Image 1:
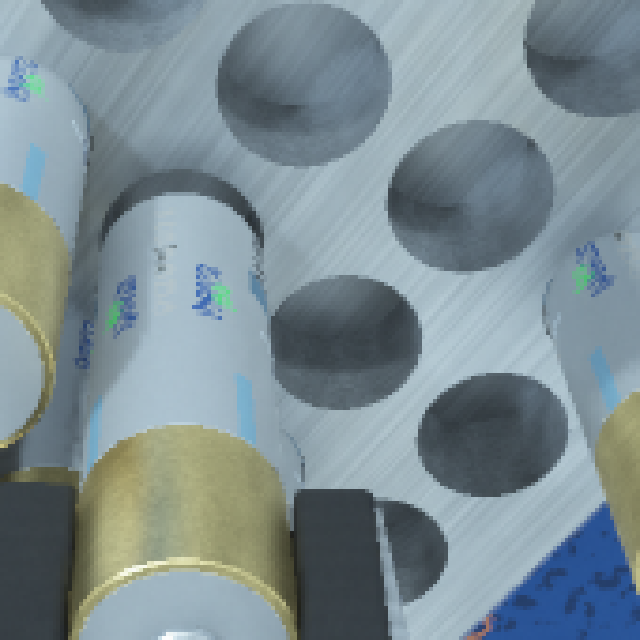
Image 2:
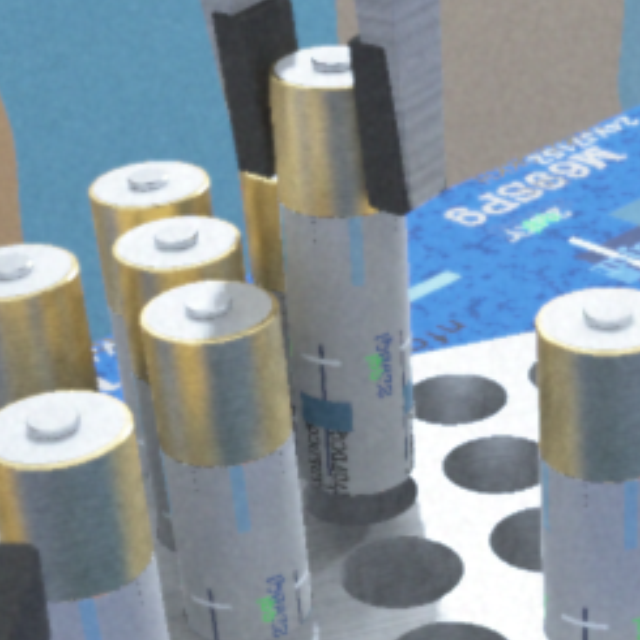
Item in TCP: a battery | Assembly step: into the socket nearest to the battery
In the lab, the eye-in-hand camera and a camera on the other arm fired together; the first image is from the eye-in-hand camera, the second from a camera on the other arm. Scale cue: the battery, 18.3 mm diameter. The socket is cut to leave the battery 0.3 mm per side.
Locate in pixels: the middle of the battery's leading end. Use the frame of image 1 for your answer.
(181, 266)

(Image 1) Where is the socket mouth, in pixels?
(181, 244)

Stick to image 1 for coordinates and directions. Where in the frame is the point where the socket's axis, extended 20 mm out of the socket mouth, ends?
(178, 335)

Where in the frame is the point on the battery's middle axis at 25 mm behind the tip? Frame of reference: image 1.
(181, 384)

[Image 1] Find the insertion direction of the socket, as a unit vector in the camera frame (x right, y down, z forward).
[0.01, -0.57, 0.83]

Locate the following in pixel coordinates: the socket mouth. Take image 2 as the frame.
(360, 493)

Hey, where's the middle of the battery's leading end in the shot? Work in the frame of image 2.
(357, 466)

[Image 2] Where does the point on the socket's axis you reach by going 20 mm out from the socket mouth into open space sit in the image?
(350, 383)

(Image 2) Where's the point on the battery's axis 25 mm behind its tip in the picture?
(349, 324)

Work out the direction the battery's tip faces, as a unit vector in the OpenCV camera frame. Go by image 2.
[0.03, 0.85, 0.53]

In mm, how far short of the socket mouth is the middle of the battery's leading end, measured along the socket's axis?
5 mm

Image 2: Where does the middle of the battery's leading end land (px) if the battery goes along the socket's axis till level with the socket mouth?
(360, 493)

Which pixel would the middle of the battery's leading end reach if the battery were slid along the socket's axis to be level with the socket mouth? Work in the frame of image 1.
(181, 245)

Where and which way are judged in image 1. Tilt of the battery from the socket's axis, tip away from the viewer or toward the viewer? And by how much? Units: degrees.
1.1° away

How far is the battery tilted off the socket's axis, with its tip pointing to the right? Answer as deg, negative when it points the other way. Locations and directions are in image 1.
-1.0
